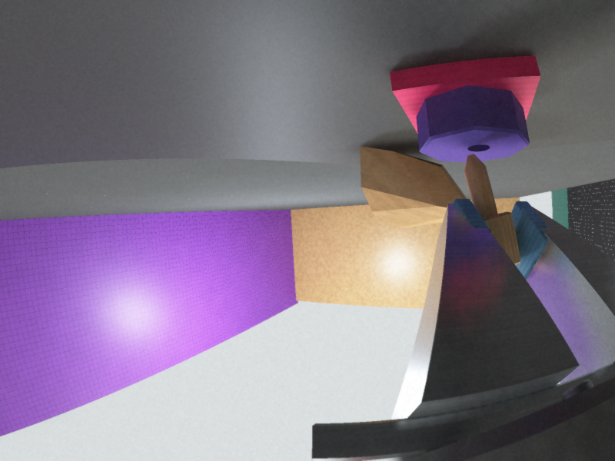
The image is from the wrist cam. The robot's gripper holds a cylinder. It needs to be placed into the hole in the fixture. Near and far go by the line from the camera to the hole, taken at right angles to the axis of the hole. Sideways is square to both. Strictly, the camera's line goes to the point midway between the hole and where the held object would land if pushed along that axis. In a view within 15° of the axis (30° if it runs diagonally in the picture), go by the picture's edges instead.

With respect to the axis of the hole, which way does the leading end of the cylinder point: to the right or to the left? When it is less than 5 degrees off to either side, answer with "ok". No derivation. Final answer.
left

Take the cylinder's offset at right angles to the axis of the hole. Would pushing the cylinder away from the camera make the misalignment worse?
No

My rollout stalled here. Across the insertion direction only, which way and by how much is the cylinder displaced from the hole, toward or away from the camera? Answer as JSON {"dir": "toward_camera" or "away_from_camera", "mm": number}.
{"dir": "toward_camera", "mm": 1.9}

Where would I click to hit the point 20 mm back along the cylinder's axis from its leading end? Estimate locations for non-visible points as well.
(487, 220)

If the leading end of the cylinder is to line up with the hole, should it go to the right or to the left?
right

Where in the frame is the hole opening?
(478, 148)

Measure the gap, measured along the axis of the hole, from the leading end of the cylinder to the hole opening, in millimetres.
2.5 mm

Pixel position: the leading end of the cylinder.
(470, 155)

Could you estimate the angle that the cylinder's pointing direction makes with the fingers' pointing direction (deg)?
49 degrees
